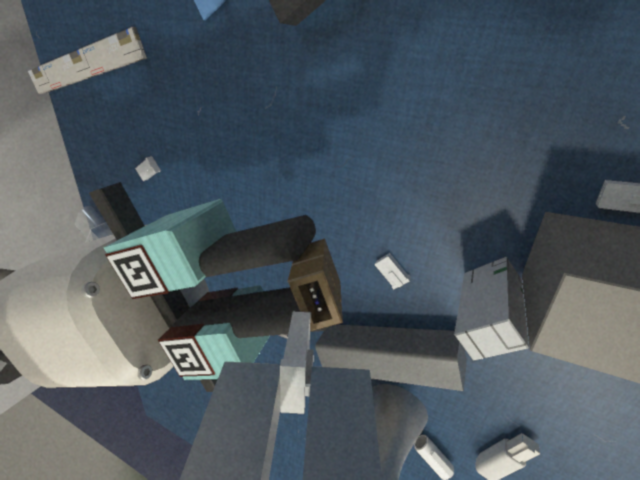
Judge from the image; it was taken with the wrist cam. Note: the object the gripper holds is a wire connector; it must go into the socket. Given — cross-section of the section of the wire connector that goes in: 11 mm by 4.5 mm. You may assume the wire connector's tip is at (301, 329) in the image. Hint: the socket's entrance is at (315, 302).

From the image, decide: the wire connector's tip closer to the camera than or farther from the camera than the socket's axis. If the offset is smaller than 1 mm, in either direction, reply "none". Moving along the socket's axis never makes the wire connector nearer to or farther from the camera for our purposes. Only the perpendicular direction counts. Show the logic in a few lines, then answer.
Tip at (301, 329), socket at (315, 302)
Gap along the axis ≈ 0.3 mm
Pushed straight in, it lands at (301, 328)
Its miss has a component of 27.2 px farther from the camera
Scale that way ≈ 3.31 px/mm
Offset = 27.2 / 3.31 = 8.2 mm
Answer: Farther
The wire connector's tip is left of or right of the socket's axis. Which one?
Left
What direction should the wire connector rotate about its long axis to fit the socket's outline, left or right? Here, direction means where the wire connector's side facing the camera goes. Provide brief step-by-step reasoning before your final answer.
Across its tip, its midline runs from (292, 328) to (310, 329)
Matched to the socket, that would run from (293, 331) to (309, 327)
So it's rolled about 21° right
Answer: Left
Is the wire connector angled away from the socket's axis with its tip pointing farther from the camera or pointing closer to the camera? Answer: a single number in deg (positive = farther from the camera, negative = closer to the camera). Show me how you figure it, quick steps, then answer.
If it were straight, the wire connector would be seen about 36° from end-on
It's seen about 38° from end-on
Its back end leans 38 - 36 = 2° farther from the camera, so its tip points closer to the camera
Answer: -2
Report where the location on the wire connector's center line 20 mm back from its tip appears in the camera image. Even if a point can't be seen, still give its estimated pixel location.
(292, 390)
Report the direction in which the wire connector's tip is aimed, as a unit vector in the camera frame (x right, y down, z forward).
[0.04, -0.37, 0.93]
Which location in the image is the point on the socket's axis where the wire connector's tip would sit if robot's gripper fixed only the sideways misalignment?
(315, 303)
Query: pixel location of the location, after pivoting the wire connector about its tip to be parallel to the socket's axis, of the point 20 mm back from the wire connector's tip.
(293, 388)
